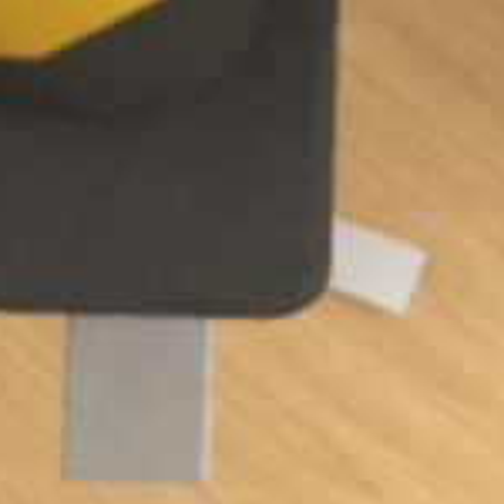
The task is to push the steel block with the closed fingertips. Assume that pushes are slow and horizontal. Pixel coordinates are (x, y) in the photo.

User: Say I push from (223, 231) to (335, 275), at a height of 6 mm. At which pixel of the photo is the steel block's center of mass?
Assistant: (360, 262)

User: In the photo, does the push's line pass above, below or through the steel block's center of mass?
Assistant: Below it

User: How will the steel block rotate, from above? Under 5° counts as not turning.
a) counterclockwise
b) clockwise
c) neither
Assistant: a
